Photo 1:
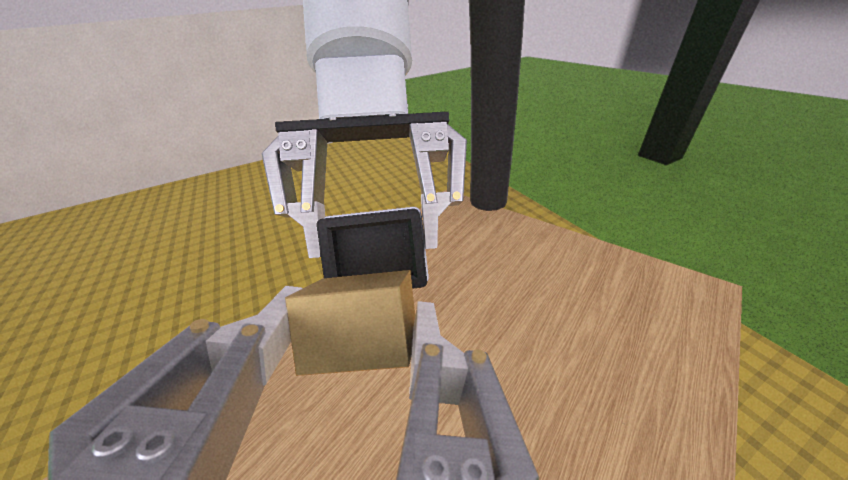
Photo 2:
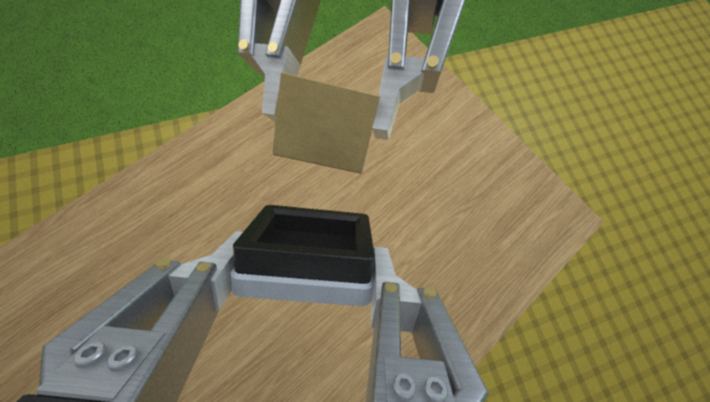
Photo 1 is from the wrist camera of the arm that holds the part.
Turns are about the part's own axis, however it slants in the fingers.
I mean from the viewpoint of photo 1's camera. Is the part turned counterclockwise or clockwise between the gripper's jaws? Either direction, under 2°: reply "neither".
counterclockwise
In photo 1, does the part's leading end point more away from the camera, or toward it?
away
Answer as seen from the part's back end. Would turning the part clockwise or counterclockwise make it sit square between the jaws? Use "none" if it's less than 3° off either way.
clockwise
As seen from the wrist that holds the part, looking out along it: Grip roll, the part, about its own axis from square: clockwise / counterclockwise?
counterclockwise
